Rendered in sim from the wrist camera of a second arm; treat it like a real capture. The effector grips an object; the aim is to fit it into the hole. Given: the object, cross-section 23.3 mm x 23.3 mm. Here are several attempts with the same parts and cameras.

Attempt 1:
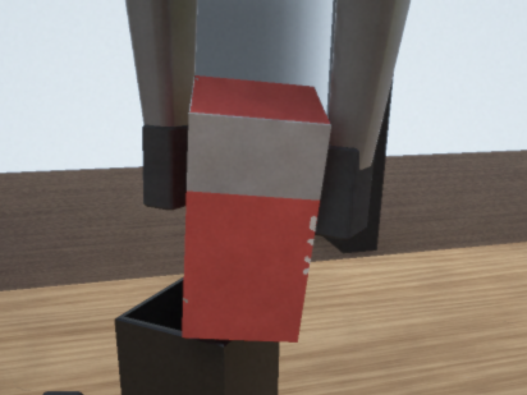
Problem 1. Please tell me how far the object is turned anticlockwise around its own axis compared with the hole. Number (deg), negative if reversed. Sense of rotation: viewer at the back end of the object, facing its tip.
29.7
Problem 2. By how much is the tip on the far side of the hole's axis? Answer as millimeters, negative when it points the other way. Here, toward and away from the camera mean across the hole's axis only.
-6.9
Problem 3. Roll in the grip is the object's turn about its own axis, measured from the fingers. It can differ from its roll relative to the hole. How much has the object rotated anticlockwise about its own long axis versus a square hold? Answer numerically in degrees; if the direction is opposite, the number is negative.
29.3

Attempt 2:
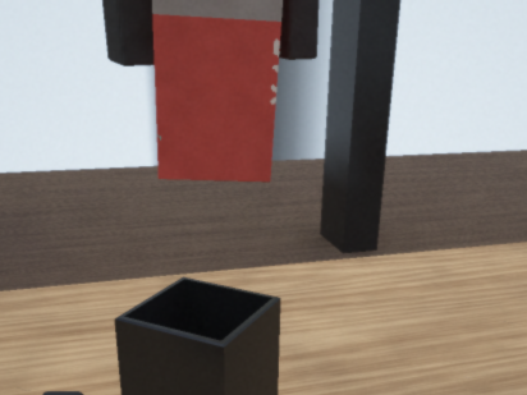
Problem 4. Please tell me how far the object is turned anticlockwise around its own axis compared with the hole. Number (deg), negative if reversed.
31.3
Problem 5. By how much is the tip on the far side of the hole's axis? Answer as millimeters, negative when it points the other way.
12.0
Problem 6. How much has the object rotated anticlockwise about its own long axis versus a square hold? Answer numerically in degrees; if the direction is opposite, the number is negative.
-21.2

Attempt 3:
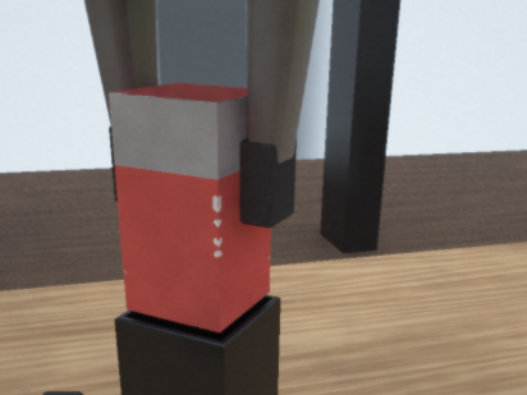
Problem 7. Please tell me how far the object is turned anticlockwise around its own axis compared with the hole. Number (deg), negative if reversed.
0.0
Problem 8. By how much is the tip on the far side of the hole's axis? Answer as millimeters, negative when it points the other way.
0.0
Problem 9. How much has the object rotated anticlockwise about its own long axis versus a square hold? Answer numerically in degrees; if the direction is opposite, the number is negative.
0.0

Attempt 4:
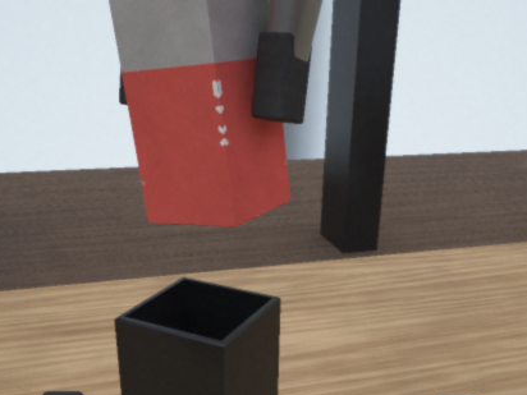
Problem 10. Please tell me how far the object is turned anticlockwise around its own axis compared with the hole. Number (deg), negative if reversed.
-4.6
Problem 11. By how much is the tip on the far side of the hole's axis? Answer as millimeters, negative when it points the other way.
9.1
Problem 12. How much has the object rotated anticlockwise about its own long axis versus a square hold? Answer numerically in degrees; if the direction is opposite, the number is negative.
-4.6

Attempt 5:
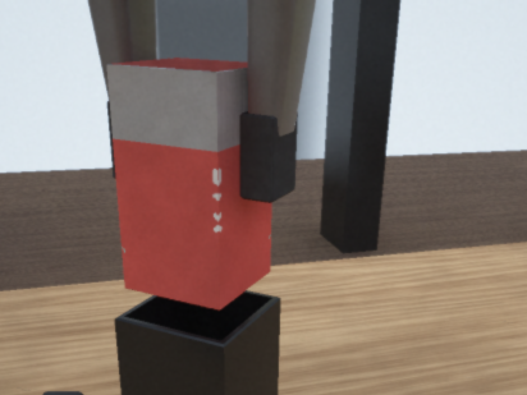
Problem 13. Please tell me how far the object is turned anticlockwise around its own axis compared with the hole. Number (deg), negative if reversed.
0.0
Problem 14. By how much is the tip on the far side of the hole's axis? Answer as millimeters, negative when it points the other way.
0.0
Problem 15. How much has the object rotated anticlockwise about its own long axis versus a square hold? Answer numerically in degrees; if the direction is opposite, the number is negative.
0.0

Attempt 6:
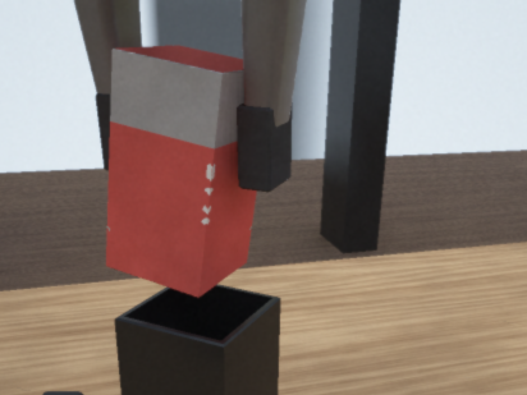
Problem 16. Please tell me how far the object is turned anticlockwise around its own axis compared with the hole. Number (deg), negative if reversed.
2.1
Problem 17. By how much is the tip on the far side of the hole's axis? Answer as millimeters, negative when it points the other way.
6.6
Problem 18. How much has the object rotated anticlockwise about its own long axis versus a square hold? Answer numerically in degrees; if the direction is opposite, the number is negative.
0.0

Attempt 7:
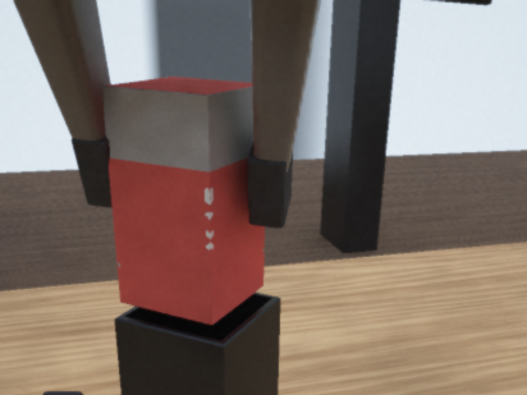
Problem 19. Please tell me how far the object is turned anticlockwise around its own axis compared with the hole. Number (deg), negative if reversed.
-0.5
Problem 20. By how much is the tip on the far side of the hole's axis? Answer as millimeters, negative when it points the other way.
1.4
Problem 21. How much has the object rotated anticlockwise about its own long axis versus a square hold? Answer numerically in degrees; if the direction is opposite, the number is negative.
-17.0

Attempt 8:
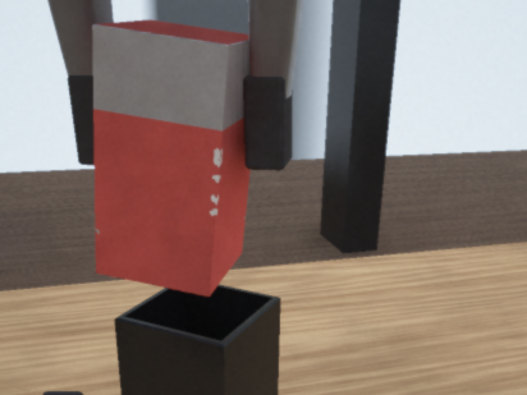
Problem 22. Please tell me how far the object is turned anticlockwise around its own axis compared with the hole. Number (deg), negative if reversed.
12.7
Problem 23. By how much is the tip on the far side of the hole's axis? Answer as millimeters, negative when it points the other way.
-5.3
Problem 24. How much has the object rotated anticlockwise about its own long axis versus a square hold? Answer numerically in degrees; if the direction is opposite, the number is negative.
-3.1
